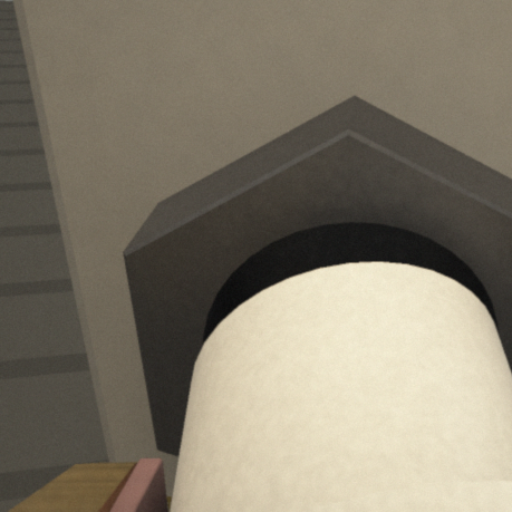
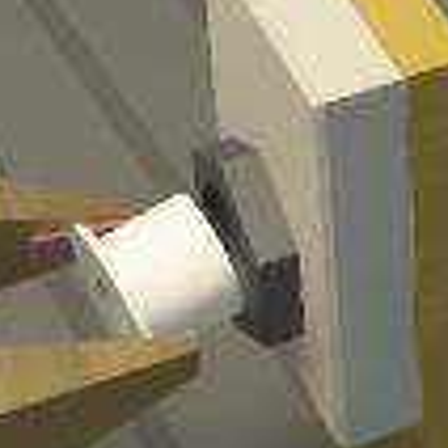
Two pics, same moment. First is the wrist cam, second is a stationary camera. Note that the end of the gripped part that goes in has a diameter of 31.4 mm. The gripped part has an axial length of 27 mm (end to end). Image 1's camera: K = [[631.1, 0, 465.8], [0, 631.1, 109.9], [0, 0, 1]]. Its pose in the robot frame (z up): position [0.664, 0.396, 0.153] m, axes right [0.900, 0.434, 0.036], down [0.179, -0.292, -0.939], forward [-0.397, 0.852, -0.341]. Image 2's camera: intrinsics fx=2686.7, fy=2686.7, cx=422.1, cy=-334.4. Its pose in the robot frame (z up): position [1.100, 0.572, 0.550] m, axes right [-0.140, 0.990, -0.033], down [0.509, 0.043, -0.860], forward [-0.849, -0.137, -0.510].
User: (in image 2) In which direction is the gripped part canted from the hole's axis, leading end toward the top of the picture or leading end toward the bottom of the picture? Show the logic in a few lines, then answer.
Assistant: Leading end at (210, 252)
20 mm back along its center line: (137, 294)
If it were straight, that would be at (131, 278)
The difference has a component of 17.3 px toward the bottom of the picture
At about 4.3 px/mm, that's 17.3 / 4.3 = 4.0 mm
Its tail end leans asin(4.0 / 20) = 12° that way, so its leading end points toward the top of the picture
Final answer: up
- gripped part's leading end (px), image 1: (353, 377)
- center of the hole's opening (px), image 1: (354, 349)
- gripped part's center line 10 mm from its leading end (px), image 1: (361, 469)
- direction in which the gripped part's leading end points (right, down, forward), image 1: [-0.23, -0.48, 0.85]
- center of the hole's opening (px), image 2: (226, 247)
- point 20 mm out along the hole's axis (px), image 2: (147, 272)
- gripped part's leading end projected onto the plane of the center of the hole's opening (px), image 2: (226, 246)
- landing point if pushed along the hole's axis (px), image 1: (355, 349)
